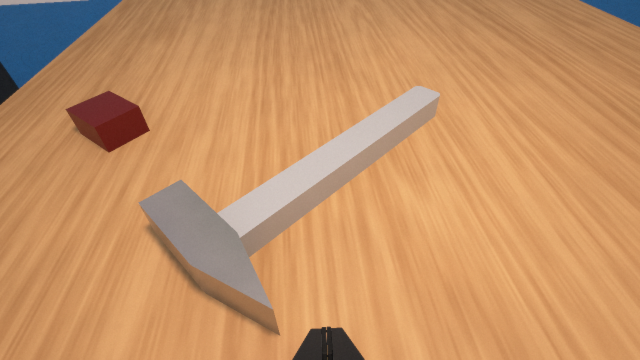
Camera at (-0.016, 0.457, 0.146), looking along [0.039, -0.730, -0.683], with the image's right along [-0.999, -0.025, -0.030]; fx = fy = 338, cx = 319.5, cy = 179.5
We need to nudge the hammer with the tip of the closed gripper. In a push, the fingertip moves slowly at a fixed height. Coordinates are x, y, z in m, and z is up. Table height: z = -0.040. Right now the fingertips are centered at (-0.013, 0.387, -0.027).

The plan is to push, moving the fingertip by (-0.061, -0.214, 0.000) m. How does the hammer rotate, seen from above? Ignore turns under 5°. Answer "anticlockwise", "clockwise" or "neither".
anticlockwise
